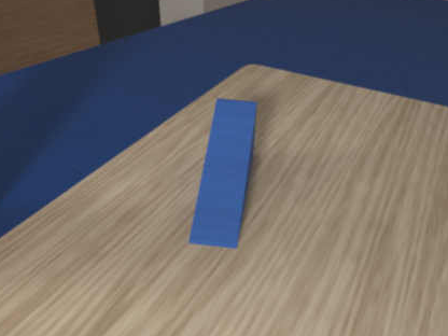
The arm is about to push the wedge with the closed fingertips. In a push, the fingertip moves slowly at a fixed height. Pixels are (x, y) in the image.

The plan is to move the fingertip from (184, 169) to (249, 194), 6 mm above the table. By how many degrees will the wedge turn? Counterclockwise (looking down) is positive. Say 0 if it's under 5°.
43
